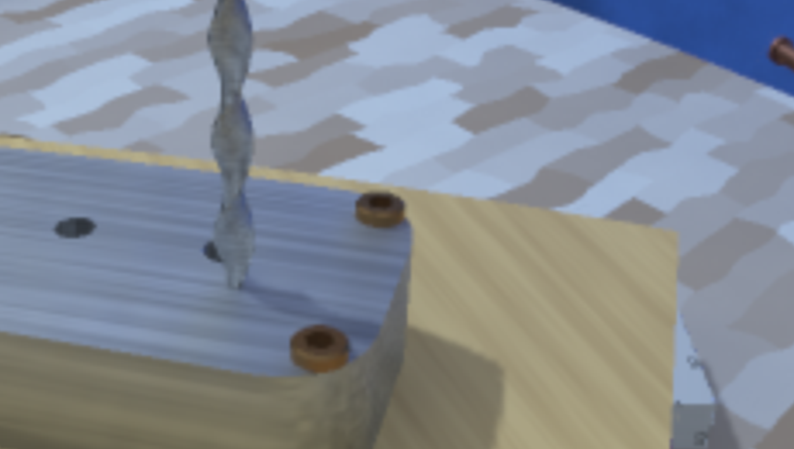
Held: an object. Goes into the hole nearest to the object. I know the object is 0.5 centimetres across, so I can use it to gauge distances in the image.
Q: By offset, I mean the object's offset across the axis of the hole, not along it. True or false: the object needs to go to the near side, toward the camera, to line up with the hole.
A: False
